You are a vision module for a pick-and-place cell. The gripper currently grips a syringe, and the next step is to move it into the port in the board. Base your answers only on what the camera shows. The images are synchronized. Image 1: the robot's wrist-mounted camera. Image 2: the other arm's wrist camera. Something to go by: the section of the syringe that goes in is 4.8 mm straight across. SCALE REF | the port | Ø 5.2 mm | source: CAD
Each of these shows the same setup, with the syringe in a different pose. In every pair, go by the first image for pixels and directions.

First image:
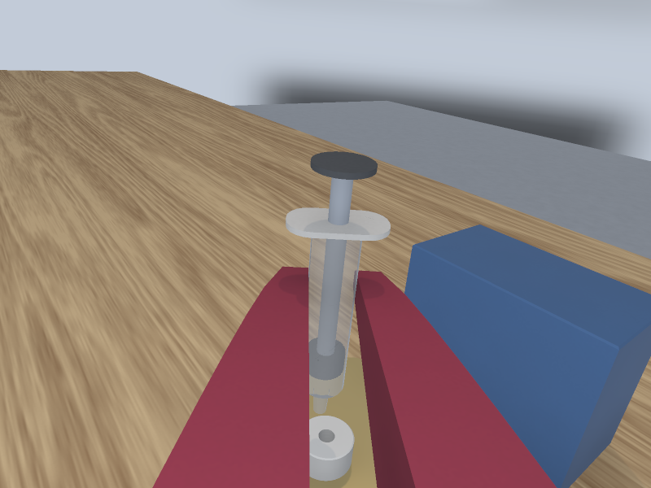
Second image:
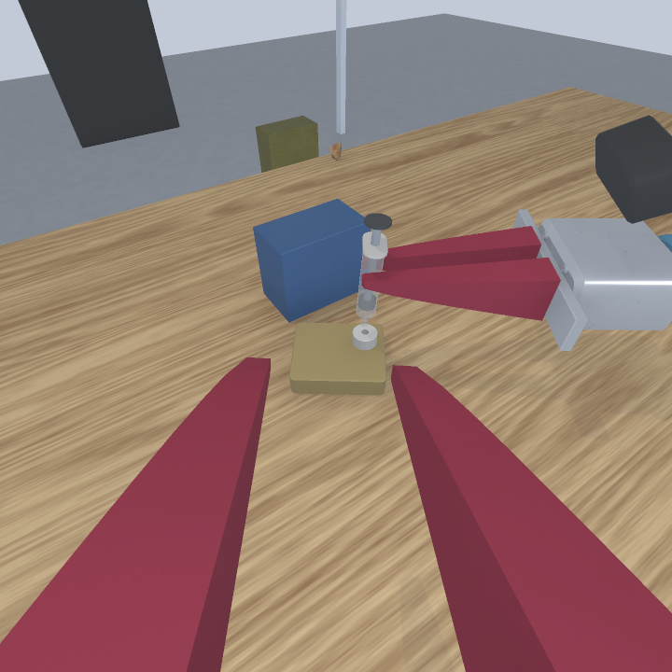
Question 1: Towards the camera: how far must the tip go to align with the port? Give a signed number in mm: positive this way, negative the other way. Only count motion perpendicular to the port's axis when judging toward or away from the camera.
0.9
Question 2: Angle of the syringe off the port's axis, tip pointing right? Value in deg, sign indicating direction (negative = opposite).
0
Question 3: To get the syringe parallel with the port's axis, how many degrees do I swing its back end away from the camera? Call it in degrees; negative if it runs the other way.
3
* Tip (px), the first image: x=319, y=409
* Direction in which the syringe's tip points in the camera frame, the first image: [-0.08, 0.88, 0.47]

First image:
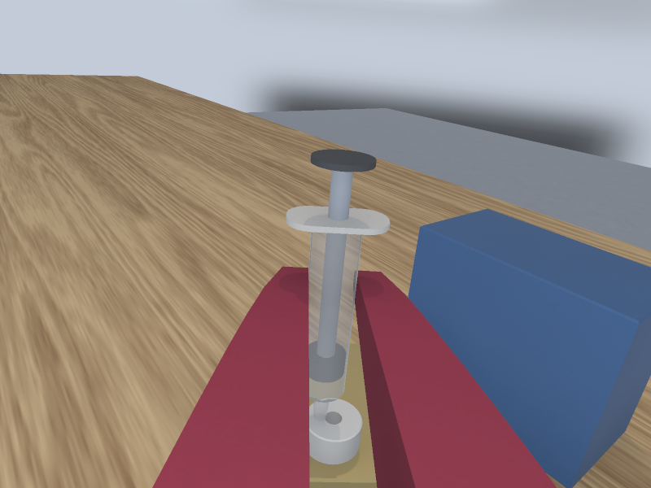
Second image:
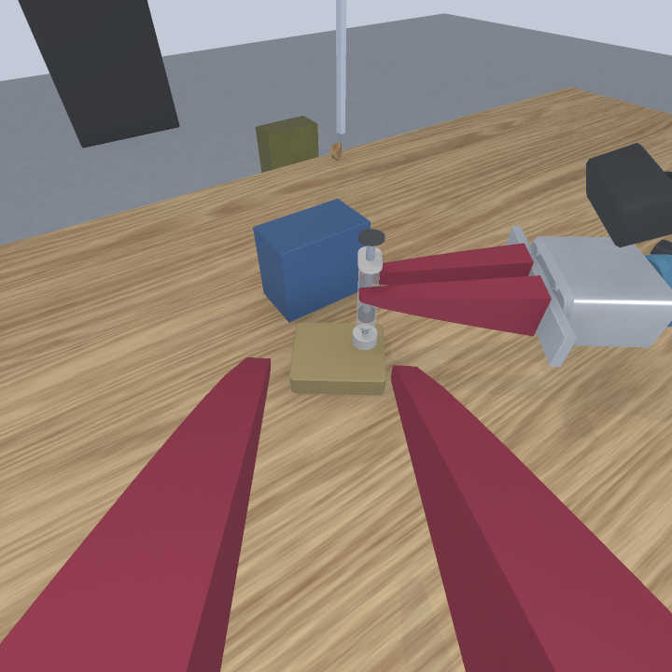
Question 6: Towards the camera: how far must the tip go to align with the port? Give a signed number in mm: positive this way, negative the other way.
-0.4
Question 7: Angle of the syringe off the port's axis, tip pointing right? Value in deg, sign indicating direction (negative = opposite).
0
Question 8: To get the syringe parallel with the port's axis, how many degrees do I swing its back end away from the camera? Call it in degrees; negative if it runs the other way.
0
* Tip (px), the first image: x=319, y=416
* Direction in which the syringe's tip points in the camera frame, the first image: [-0.07, 0.91, 0.41]

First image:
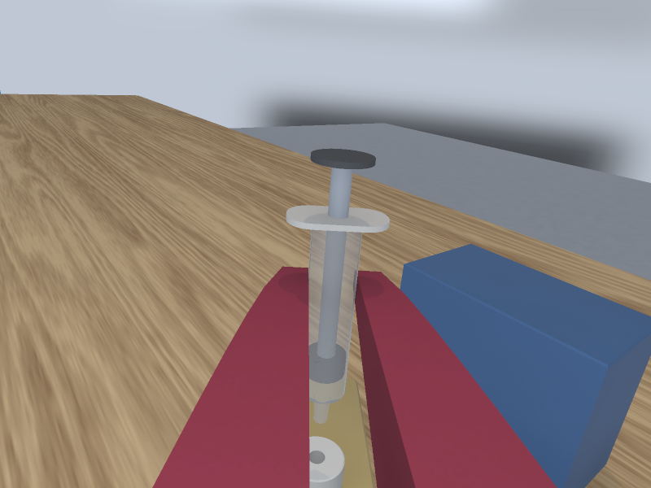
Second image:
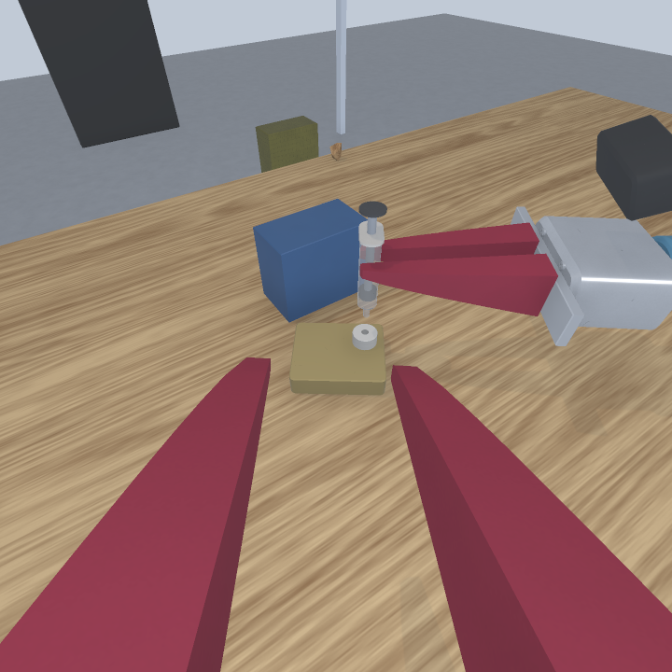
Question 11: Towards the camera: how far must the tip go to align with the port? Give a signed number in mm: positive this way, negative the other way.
0.0
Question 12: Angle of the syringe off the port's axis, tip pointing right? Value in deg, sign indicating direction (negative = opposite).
0
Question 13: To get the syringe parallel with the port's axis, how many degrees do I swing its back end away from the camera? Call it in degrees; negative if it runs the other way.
0
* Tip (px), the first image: x=320, y=418
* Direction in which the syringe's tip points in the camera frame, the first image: [-0.07, 0.92, 0.38]

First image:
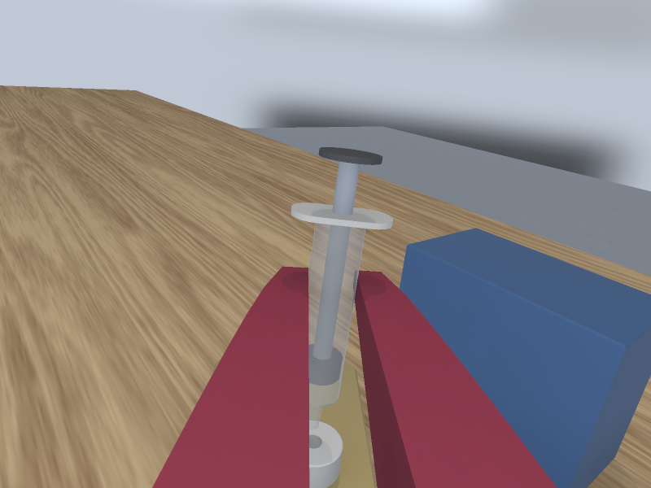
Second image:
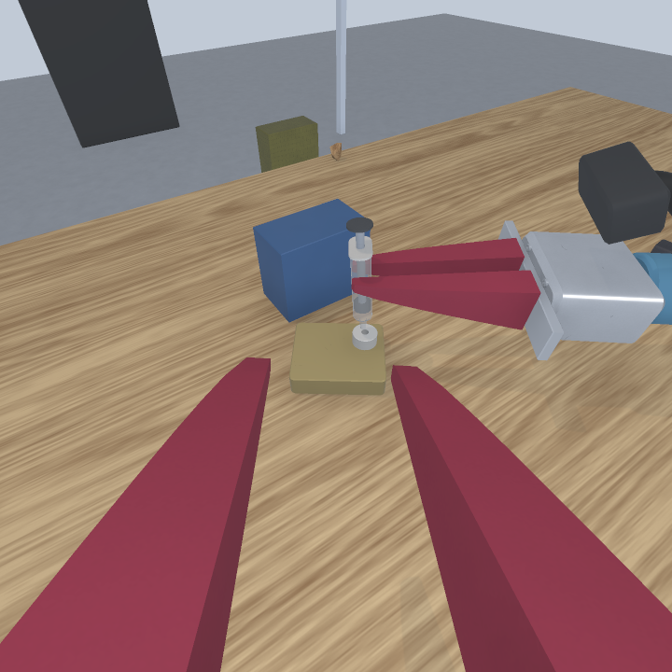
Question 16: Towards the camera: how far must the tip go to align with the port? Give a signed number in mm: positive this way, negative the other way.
1.5
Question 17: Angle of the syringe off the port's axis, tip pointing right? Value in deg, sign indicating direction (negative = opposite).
-2
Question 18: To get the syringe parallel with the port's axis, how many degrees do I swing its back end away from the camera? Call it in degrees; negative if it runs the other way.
-4
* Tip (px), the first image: x=311, y=425
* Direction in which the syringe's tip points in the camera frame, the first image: [-0.13, 0.94, 0.31]
